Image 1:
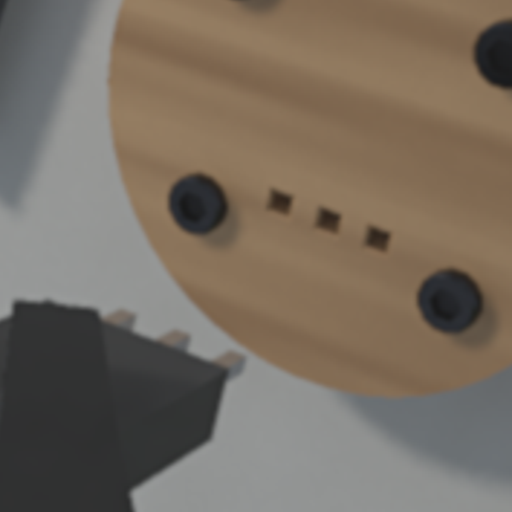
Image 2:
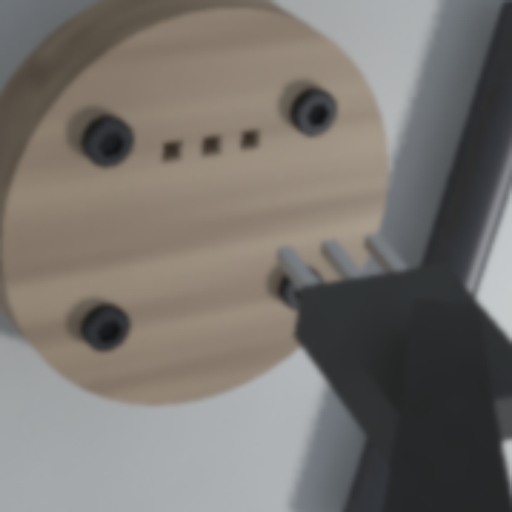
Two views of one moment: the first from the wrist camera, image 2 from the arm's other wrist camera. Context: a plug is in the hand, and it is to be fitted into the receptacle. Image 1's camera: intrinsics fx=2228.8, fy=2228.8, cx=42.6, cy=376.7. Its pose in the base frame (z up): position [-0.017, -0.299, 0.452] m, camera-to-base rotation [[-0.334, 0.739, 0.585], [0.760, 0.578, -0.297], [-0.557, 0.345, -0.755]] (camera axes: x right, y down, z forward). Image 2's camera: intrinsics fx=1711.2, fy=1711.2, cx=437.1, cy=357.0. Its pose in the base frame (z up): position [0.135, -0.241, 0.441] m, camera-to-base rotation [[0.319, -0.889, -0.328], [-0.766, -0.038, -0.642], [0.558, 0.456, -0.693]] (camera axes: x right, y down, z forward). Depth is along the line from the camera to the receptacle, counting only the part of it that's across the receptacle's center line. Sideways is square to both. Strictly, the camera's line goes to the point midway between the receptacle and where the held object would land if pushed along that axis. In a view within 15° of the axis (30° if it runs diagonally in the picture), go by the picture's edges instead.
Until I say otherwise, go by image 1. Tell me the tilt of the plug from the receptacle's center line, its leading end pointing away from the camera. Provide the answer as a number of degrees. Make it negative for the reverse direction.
9
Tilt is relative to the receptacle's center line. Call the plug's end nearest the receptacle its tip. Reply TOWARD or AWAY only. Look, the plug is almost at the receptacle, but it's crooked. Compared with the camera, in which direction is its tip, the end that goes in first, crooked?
AWAY
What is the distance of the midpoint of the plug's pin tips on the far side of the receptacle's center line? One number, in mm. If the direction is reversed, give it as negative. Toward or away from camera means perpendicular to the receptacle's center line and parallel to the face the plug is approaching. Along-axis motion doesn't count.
-0.7
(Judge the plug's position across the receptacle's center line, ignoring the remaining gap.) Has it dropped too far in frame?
Yes
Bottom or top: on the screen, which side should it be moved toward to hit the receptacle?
top
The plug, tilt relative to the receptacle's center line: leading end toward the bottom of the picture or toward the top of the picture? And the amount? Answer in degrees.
2 degrees down
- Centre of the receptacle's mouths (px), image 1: [328, 222]
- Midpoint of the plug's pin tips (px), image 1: [181, 340]
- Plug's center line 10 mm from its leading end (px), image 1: [127, 369]
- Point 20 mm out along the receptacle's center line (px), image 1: [219, 291]
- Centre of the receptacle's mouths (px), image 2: [211, 145]
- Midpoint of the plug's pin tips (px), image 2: [327, 246]
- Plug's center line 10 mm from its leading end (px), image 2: [371, 300]
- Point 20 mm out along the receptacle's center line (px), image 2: [297, 214]
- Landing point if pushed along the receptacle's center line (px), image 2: [198, 142]
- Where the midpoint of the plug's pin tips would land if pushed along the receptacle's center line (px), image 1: [343, 234]
